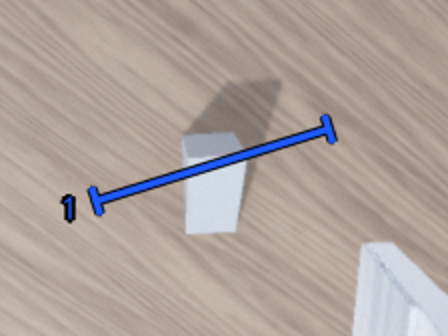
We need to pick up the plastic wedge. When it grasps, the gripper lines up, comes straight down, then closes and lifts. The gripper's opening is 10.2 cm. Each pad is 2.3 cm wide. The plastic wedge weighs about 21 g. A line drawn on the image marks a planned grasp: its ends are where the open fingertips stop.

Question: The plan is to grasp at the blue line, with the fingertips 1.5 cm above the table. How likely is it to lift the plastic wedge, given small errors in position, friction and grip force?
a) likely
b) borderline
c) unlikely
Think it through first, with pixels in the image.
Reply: Open fingertips: [96, 201] and [328, 129]
Way in: clear.
The fingers overlap it by 2.5 cm from their tips.
Width at the pads: 2.7 cm
Once gripped, the pads press on it head-on.
Weight: about 21 g
Center of mass: [211, 177], 0.8 cm horizontally from the middle of where it's gripped
The pads can hold that.
Answer: a
